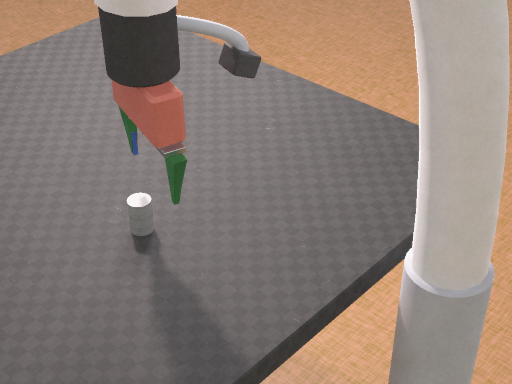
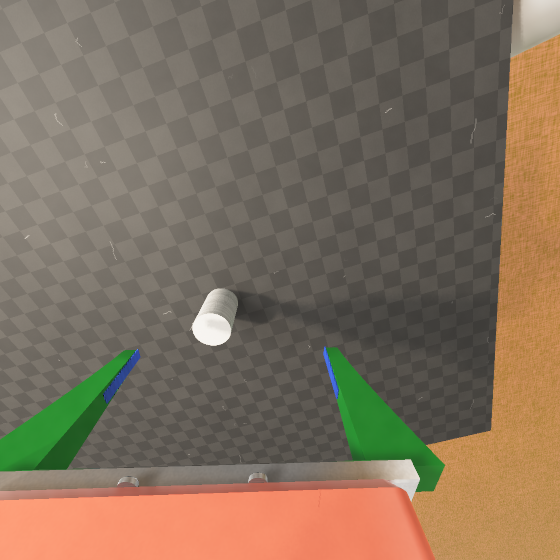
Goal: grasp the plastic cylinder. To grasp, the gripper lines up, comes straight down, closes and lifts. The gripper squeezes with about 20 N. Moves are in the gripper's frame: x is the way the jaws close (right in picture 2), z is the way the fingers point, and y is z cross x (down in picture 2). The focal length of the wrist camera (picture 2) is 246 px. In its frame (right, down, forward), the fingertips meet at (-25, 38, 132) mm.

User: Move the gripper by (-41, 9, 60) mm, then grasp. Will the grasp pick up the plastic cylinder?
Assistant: Yes

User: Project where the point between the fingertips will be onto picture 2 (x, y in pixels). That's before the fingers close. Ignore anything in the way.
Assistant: (191, 310)
